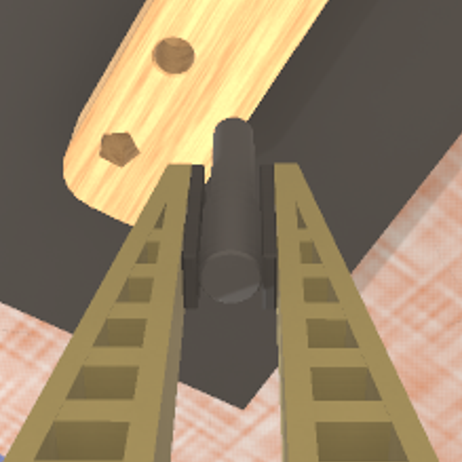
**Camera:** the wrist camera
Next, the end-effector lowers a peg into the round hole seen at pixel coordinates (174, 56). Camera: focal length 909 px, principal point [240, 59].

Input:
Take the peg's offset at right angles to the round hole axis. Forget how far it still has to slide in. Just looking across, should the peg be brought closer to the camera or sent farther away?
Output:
closer
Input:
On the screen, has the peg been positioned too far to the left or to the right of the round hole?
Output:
It has been positioned too far to the right.
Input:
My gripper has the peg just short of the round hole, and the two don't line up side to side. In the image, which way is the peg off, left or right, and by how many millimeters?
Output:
Right, 15.1 mm
